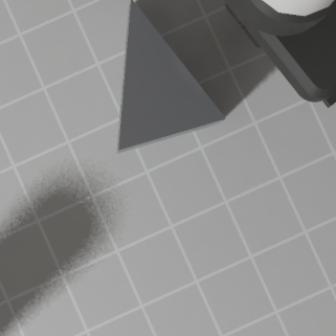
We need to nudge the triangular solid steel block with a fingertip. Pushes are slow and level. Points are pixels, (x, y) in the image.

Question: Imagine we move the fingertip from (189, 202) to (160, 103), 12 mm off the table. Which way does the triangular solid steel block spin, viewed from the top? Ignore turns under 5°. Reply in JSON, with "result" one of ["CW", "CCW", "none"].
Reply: {"result": "none"}
